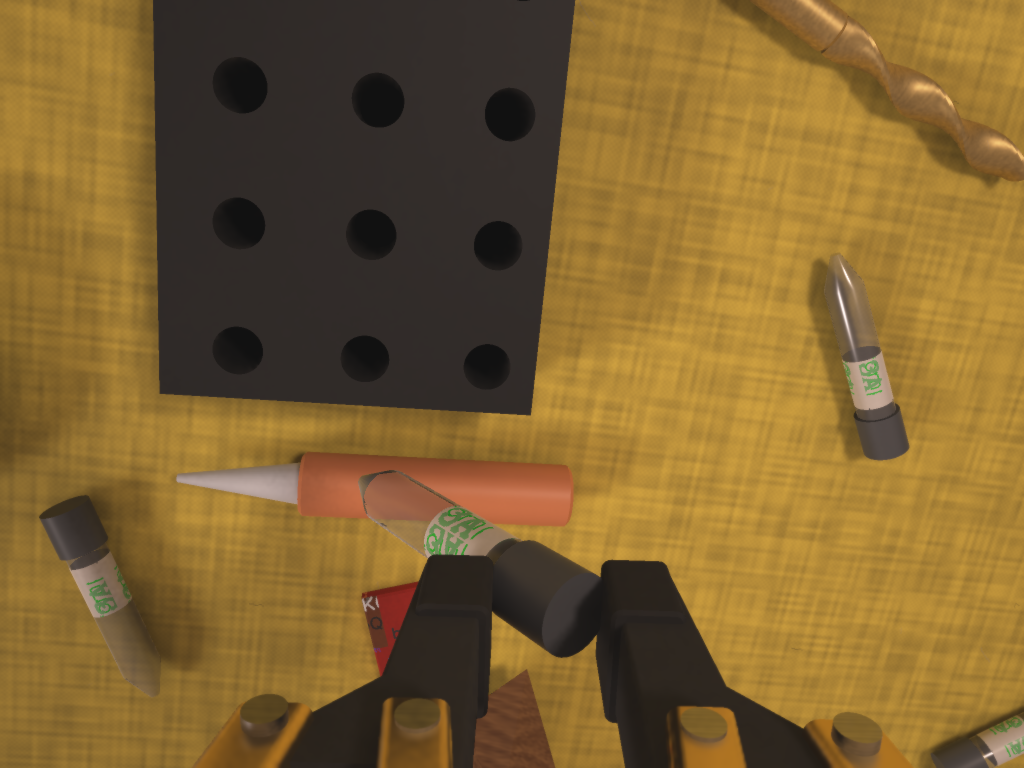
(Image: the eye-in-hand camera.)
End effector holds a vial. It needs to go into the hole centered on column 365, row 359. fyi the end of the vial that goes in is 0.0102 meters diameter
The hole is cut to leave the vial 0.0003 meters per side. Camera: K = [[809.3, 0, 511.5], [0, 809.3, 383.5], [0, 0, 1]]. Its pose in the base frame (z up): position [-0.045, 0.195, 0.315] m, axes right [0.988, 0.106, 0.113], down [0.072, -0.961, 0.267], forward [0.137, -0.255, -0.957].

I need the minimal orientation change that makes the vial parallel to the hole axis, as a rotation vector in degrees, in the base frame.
[3, -32, 0]
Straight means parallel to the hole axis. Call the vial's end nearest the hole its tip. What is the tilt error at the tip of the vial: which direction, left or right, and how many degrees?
Left, 31°
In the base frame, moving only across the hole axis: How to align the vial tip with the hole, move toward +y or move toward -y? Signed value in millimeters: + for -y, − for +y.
-16.1
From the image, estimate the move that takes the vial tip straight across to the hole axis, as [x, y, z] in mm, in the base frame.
[-2.7, 16.1, 0.0]
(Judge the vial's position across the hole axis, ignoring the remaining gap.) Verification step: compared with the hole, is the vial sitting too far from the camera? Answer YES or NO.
YES
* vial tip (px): [364, 481]
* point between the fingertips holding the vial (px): [545, 608]
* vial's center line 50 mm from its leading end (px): [529, 585]
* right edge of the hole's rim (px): [388, 363]
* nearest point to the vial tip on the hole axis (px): [354, 400]
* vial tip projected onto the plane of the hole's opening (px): [372, 427]
